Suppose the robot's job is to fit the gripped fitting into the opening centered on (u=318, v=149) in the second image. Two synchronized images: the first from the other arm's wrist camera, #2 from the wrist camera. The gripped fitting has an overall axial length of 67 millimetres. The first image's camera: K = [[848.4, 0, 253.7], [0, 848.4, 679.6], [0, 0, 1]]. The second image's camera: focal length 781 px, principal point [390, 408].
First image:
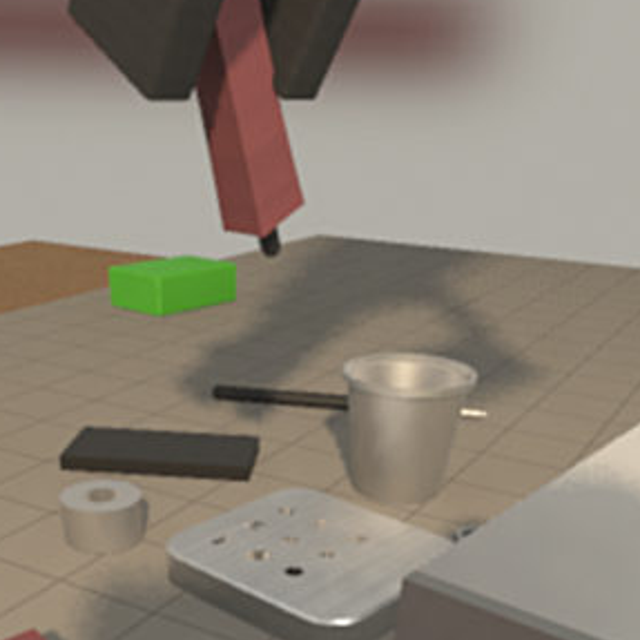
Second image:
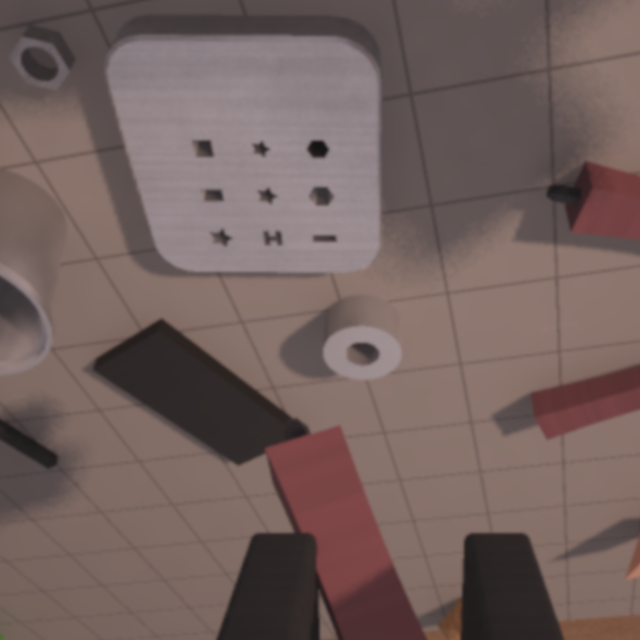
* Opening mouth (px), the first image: [294, 571]
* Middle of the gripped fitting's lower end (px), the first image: [272, 254]
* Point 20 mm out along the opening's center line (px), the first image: [298, 488]
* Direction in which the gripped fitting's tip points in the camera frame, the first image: [0.23, 0.60, 0.76]
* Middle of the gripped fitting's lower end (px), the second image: [293, 423]
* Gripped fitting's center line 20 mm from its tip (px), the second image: [332, 520]
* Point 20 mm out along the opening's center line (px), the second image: [312, 209]
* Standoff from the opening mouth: 64 mm
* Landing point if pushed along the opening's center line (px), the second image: [315, 190]
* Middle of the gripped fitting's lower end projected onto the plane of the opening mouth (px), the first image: [264, 555]
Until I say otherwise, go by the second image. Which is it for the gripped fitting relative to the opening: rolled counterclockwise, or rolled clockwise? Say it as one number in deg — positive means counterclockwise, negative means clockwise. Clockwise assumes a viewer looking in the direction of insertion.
0
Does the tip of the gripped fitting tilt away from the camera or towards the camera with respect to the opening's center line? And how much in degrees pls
4° away
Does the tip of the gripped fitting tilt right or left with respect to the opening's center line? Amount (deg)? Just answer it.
21° left
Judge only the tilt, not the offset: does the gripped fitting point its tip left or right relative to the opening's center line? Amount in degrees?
21° left
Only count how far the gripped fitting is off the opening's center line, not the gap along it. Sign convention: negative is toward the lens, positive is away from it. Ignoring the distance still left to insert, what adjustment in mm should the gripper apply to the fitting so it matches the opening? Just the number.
-10
